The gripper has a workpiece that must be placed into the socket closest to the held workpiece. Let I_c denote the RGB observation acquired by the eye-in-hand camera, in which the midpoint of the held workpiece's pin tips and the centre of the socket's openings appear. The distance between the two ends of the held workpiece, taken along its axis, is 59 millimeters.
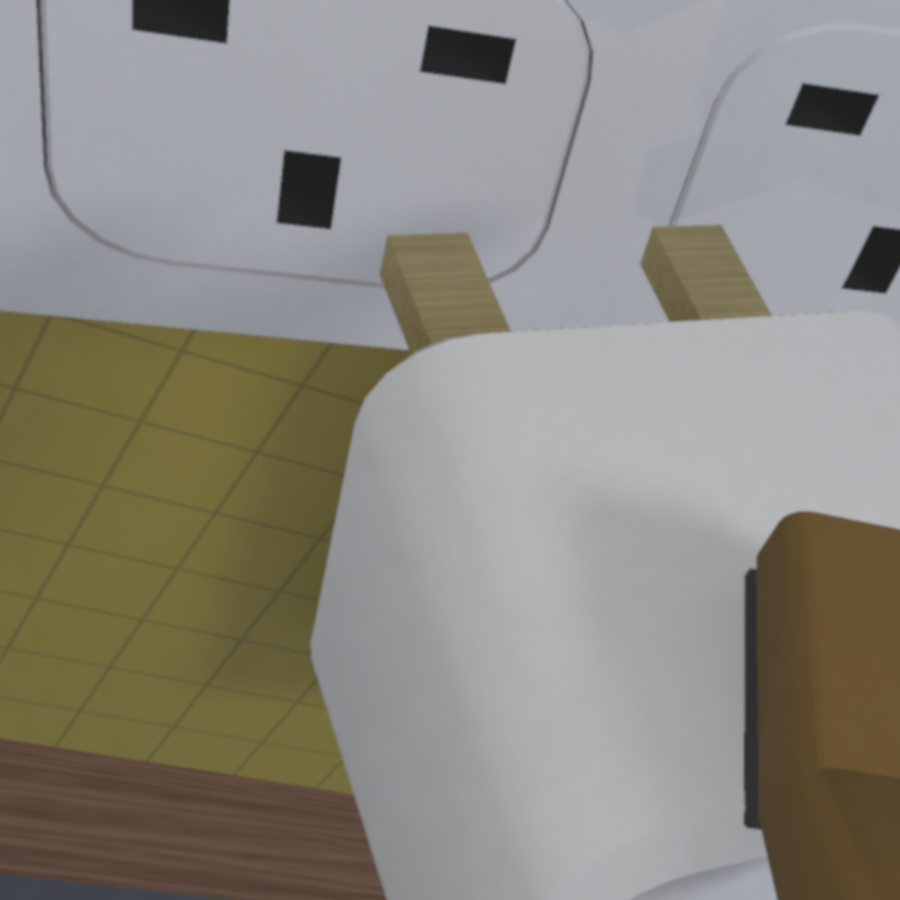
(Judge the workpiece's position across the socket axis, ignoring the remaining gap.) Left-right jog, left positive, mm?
16.9 mm
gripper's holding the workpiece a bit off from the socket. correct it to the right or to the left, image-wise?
to the left
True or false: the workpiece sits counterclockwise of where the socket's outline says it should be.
False.
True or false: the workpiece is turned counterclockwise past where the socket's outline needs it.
False
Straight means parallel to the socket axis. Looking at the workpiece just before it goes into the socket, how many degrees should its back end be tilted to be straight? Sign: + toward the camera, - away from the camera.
-3°
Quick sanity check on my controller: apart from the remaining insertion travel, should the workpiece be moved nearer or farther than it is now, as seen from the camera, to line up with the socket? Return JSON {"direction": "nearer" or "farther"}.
{"direction": "nearer"}
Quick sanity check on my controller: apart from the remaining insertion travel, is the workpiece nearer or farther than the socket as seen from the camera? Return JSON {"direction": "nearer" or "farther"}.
{"direction": "farther"}
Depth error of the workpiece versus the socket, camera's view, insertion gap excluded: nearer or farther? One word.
farther
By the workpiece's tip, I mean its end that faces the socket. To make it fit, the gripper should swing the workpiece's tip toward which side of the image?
Right
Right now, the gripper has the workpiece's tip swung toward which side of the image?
Left
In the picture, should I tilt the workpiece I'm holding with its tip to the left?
No
